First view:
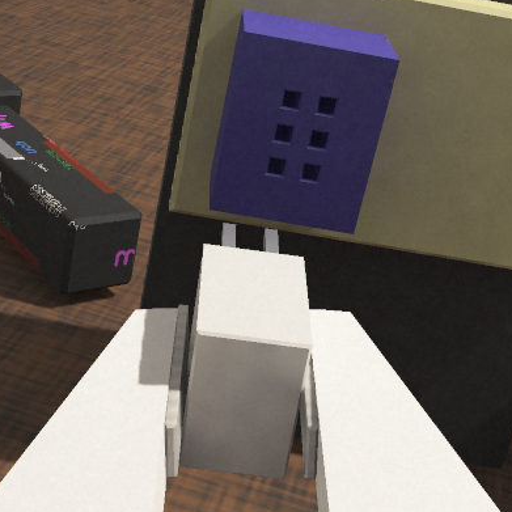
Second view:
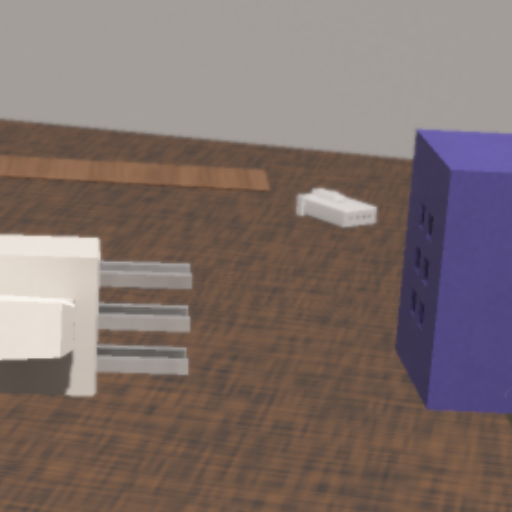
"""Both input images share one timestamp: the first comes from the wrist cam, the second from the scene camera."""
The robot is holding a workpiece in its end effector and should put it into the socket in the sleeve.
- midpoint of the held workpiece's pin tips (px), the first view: (243, 268)
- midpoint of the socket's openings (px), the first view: (301, 137)
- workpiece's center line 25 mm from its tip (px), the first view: (242, 382)
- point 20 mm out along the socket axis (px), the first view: (312, 191)
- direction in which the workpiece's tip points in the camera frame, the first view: [0.02, -0.44, 0.90]
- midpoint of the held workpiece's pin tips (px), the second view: (188, 318)
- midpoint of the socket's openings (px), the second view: (421, 265)
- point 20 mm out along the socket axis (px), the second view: (243, 257)
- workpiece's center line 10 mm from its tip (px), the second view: (103, 316)
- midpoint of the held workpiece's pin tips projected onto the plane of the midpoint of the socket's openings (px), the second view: (403, 328)
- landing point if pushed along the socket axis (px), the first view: (240, 190)

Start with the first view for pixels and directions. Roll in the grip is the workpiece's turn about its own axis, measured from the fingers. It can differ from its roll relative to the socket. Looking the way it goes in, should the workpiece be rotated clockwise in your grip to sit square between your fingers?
No

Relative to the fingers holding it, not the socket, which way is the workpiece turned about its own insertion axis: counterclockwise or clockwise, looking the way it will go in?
Clockwise

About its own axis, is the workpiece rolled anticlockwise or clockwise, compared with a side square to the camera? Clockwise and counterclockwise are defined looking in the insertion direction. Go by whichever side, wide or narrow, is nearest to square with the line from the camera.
clockwise

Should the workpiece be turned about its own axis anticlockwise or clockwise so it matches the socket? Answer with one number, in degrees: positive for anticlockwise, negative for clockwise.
-3

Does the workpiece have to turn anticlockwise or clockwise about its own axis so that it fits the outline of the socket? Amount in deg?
clockwise, 3°

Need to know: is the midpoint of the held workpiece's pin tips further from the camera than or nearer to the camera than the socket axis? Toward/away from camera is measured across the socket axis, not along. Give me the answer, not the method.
further

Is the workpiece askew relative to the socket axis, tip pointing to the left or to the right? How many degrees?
right, 1°

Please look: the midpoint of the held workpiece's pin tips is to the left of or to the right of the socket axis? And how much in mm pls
left, 9.6 mm

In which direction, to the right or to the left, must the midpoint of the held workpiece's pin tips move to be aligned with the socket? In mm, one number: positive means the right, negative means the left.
9.6

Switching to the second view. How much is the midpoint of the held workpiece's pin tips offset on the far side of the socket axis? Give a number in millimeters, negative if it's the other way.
9.3

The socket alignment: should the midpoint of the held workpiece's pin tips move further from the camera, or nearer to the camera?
nearer
